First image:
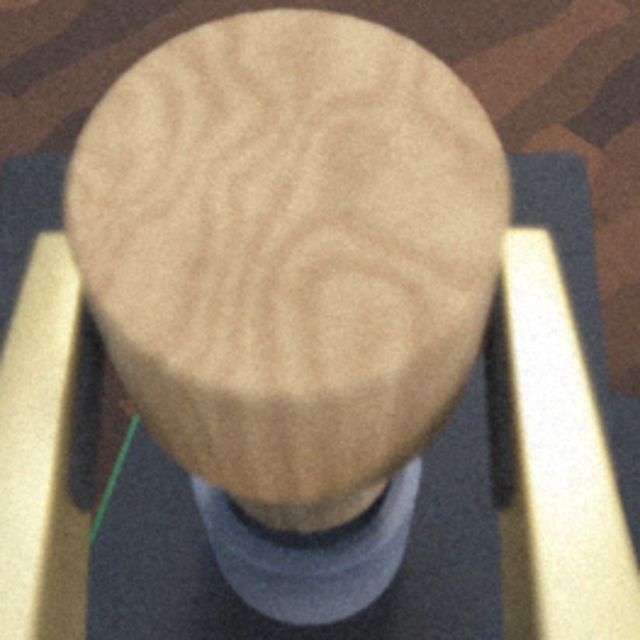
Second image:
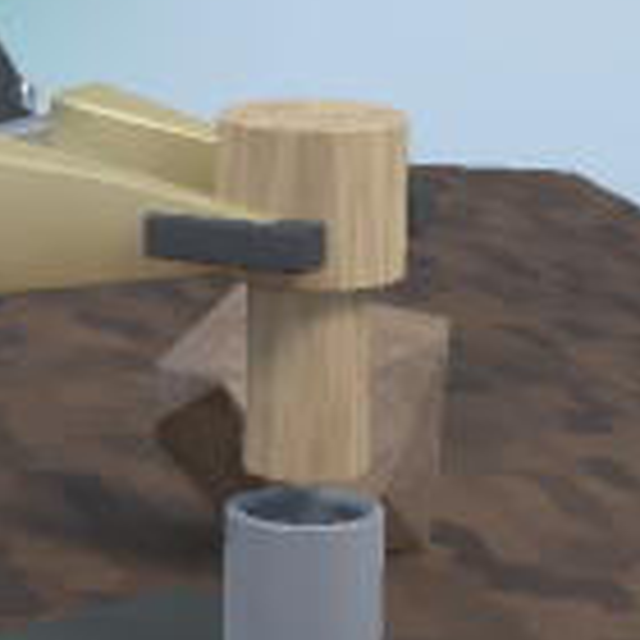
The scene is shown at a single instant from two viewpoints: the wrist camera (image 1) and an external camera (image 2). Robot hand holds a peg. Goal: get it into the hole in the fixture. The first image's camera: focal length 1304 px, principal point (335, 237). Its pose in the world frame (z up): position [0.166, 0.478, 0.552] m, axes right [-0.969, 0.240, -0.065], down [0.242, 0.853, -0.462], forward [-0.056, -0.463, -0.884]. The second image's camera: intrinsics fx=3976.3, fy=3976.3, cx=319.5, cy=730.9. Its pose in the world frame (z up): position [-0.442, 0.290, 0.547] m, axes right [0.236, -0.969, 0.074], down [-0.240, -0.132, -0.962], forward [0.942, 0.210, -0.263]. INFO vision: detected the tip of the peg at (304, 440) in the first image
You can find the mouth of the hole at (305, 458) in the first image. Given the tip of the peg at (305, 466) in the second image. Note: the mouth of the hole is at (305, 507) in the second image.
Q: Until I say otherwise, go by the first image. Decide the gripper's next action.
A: It's lined up and straight, so push it straight in.
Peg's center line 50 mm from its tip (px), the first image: (290, 232)
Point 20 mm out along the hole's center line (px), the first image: (301, 398)
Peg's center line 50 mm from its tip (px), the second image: (312, 155)
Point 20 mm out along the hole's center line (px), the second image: (308, 385)
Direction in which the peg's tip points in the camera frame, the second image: [-0.02, 0.95, 0.31]
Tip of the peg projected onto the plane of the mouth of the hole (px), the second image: (304, 507)
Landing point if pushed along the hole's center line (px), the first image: (305, 458)
